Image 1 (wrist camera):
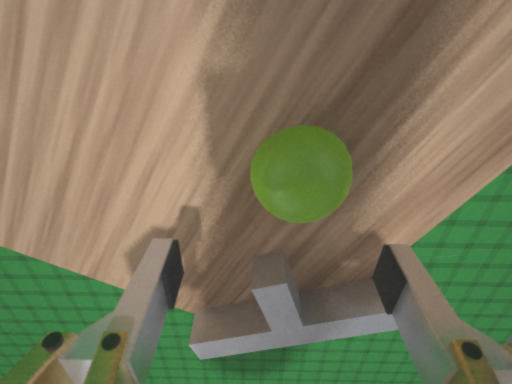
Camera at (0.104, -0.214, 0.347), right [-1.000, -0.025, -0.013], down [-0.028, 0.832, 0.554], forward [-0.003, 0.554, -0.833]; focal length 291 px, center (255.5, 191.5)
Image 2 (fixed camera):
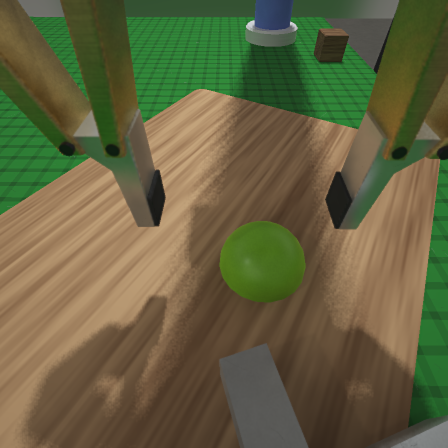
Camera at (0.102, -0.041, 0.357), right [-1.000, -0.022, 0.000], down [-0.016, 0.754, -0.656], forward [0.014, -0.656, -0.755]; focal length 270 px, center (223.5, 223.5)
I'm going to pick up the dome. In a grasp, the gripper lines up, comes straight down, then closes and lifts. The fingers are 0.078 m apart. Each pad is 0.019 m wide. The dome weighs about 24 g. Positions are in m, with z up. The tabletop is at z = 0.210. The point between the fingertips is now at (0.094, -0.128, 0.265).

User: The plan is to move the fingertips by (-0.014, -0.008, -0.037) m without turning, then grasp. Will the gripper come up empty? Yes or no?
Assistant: Yes

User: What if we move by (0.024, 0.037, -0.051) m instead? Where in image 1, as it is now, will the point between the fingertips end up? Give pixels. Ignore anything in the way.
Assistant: (231, 237)

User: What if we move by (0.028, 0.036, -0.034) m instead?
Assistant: (221, 258)
